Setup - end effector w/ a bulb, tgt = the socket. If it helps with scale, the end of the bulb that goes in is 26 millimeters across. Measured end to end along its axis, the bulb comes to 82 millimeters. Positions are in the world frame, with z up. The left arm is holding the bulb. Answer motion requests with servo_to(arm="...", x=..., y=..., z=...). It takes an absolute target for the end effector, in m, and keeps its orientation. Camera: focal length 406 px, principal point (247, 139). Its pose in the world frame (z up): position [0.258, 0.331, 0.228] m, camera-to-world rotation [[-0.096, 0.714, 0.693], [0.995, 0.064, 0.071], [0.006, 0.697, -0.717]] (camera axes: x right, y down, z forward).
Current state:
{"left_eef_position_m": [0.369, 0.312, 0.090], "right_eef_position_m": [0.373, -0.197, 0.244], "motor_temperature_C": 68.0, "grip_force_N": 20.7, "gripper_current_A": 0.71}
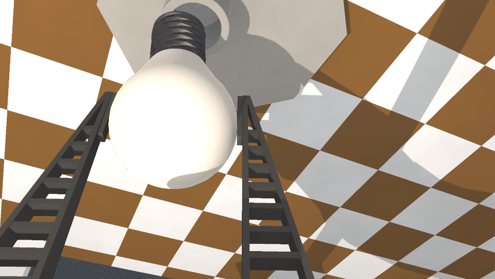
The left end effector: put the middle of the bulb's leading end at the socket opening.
servo_to(arm="left", x=0.370, y=0.319, z=0.084)
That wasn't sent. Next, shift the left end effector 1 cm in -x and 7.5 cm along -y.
servo_to(arm="left", x=0.359, y=0.237, z=0.090)
